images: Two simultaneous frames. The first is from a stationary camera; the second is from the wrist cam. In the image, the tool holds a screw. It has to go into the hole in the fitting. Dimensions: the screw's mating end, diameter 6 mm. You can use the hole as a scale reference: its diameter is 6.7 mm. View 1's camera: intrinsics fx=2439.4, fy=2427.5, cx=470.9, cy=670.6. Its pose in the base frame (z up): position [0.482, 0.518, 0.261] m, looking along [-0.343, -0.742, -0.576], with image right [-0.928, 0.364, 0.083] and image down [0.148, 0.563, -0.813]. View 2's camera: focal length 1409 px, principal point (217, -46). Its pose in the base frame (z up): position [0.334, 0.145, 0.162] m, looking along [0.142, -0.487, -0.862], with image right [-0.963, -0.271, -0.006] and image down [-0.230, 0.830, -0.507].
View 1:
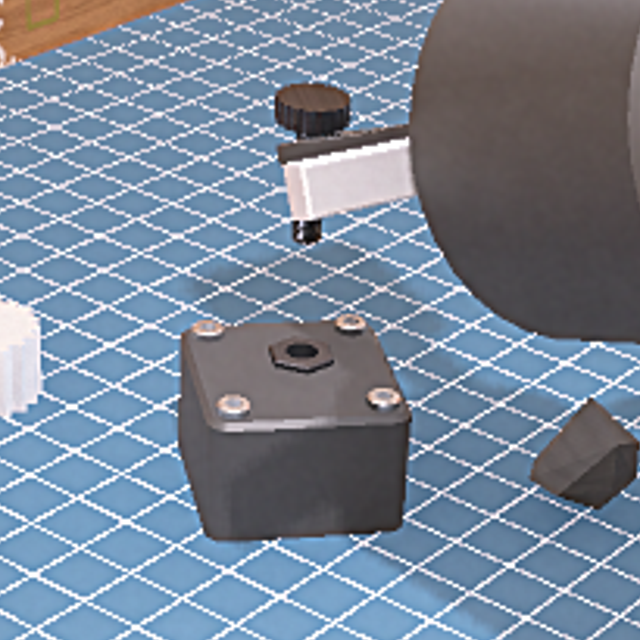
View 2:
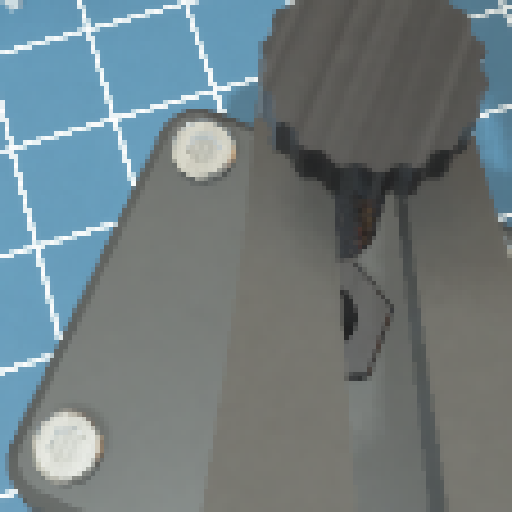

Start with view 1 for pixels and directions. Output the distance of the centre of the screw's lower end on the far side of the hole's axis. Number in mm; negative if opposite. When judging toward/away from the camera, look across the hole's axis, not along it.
+0.1

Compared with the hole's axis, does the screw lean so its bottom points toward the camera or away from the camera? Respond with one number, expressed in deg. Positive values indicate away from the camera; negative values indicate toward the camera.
0
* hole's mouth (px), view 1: (301, 351)
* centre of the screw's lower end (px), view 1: (306, 239)
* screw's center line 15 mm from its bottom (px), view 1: (309, 168)
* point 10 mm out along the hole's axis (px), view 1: (303, 306)
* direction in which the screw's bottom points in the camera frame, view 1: [-0.09, 0.81, 0.57]
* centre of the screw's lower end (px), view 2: (339, 225)
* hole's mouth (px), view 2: (322, 315)
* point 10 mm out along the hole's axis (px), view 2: (329, 283)
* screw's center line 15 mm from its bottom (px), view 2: (354, 153)
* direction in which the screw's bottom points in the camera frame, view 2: [0.00, 0.51, 0.86]
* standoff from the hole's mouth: 24.7 mm
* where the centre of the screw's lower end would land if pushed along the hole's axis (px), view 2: (321, 313)
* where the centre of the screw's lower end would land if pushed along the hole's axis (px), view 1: (300, 350)
